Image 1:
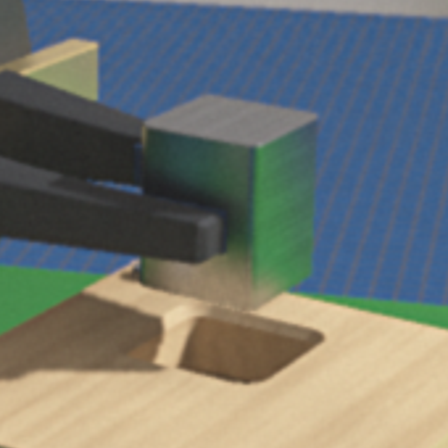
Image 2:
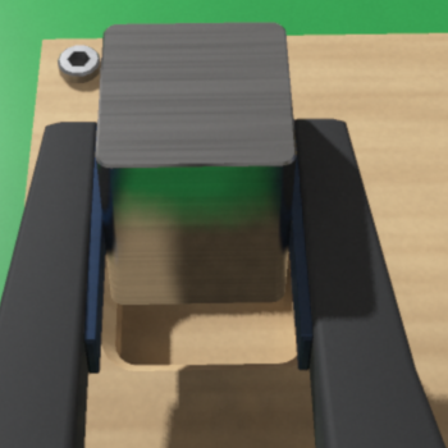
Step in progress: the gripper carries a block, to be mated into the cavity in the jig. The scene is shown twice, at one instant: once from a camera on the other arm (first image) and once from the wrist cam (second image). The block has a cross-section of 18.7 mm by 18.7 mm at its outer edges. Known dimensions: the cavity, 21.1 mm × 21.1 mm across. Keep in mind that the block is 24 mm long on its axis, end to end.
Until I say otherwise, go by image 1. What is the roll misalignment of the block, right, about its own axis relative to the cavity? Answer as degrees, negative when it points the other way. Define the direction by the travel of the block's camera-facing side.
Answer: 0.0
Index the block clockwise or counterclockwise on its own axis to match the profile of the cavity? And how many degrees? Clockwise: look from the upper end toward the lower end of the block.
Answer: 0.0°
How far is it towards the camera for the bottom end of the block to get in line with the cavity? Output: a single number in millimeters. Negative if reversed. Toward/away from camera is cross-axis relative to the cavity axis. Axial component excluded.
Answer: 0.9
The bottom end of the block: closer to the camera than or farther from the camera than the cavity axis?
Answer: farther
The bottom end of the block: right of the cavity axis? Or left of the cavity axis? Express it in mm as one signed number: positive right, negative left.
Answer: 0.5
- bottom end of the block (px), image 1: [226, 280]
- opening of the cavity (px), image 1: [221, 341]
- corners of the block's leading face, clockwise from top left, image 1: [135, 286], [202, 248], [315, 274], [252, 313]
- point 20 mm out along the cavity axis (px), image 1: [224, 208]
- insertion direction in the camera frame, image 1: [0.00, 0.96, 0.27]
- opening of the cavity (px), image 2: [207, 276]
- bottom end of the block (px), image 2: [197, 231]
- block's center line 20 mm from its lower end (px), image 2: [195, 115]
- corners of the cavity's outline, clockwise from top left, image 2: [120, 204], [291, 201], [303, 356], [113, 359]
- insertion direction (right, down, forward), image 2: [0.01, 0.69, 0.72]
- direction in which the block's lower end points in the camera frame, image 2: [0.00, 0.69, 0.72]
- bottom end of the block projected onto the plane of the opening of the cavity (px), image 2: [198, 276]
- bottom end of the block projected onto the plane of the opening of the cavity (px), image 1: [224, 339]
